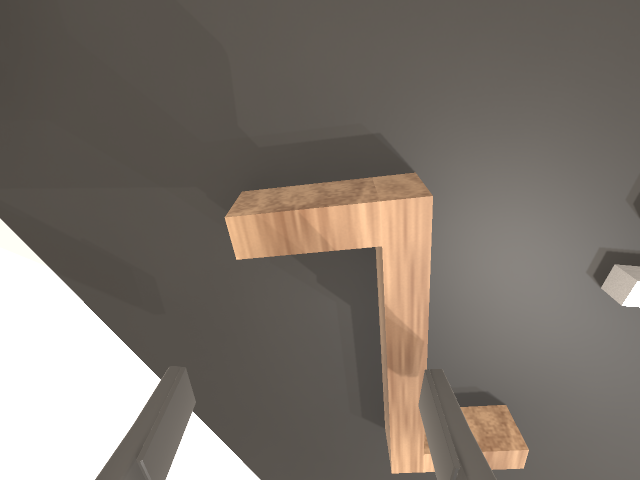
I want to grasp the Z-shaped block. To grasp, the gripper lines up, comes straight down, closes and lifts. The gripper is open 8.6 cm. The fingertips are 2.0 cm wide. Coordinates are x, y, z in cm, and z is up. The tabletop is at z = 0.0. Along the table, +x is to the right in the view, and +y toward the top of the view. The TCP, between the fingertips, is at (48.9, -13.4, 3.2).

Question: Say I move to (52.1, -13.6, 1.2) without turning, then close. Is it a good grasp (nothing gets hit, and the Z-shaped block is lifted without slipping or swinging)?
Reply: Yes

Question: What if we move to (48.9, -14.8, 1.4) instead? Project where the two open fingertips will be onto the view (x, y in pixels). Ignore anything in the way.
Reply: (212, 371) and (406, 373)

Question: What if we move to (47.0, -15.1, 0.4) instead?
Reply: (179, 357) and (360, 359)

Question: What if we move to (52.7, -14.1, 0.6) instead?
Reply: (299, 349) and (492, 350)

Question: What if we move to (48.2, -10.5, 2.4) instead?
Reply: (167, 311) and (407, 312)

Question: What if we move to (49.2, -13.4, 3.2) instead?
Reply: (199, 384) and (429, 387)
